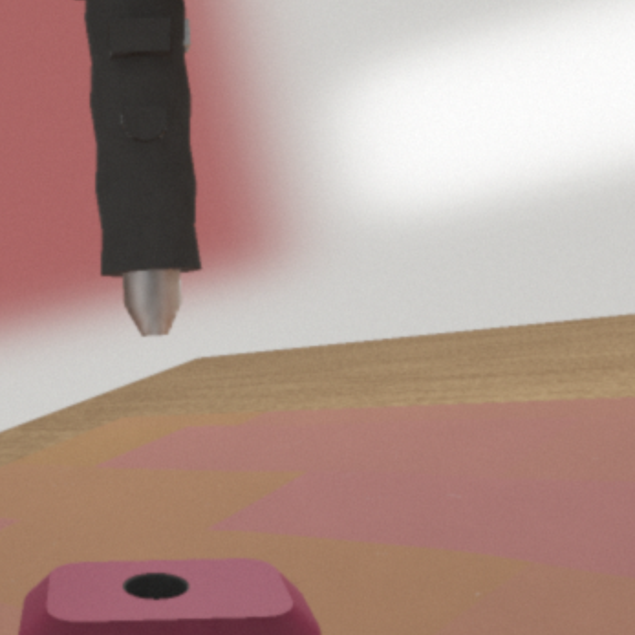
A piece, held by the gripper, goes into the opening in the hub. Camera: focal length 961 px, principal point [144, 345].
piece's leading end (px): [155, 335]
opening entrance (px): [156, 585]
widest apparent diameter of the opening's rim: 62 px
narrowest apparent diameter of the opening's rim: 25 px
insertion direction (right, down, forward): [0.00, 0.99, 0.16]
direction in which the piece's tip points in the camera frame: [0.06, 1.00, 0.01]
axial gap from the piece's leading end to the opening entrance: 21.5 mm
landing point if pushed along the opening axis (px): [155, 591]

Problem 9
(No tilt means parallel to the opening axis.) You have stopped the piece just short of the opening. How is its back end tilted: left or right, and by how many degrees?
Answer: Left, 3.5°

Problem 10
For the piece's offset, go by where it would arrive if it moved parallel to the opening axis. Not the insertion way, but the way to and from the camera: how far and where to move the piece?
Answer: 1.1 mm farther from the camera

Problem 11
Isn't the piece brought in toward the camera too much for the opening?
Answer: Yes

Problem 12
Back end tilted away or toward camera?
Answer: away
